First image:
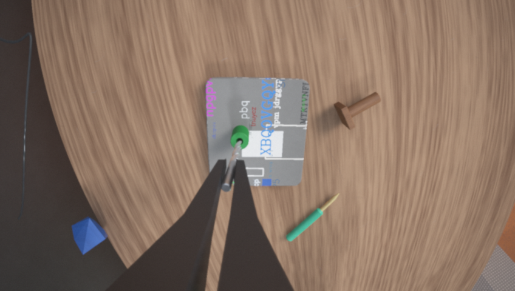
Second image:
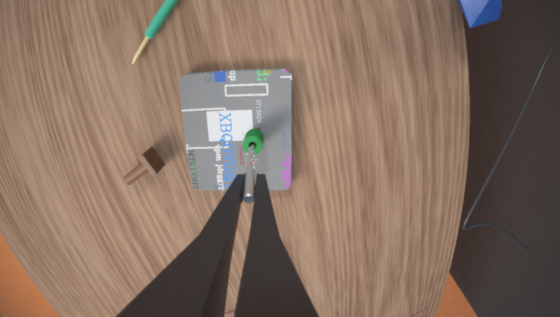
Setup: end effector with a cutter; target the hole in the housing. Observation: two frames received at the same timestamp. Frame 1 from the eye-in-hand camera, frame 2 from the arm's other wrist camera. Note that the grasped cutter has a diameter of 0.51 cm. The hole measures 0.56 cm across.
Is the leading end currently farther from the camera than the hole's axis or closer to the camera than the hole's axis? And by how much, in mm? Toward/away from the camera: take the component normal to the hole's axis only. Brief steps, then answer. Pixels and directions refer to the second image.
The second image: leading end at (252, 147), hole at (252, 145)
The first image: leading end at (239, 143), hole at (239, 141)
Let g be the gap along the axis, d the offset away from the second image's camera, and s the offset to the right in the second image
s ≈ 0.0 mm
In the second image it looks 1.5 mm out along the axis: 0.33 g + 0.94 d = 1.5
In the first image it looks 1.6 mm out along the axis: 0.35 g - 0.93 d - 0.12 s = 1.6
Solving: g = 4.6 mm, d = 0.0 mm
Answer: 0.0 mm
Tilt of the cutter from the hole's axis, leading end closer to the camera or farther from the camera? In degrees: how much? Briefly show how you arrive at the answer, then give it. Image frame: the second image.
If it were straight, the cutter would be seen about 20° from end-on
It's seen about 20° from end-on
Its back end leans 20 - 20 = 0°
Answer: 0°
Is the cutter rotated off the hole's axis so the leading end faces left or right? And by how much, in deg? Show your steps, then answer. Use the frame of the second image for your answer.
Leading end at (252, 147)
50 mm back along its center line: (249, 182)
If it were straight, that would be at (244, 180)
The difference has a component of 5.6 px right
At about 2.0 px/mm, that's 5.6 / 2.0 = 2.8 mm
Its back end leans asin(2.8 / 50) = 3° that way, so its leading end points left
Answer: 3° left
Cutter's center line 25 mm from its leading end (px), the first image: (235, 156)
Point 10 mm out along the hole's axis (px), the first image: (238, 146)
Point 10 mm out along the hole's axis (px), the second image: (251, 150)
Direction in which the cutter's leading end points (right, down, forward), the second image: [-0.06, -0.39, 0.92]
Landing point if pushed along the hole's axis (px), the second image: (252, 145)
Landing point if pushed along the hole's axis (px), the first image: (239, 141)
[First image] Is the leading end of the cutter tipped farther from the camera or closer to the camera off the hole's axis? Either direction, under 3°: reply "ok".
ok
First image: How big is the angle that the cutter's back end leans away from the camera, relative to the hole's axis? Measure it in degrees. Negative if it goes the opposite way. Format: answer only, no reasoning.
-1
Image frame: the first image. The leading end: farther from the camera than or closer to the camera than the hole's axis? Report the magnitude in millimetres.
0.0 mm
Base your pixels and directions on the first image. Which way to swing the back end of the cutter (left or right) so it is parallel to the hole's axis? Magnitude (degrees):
3° right
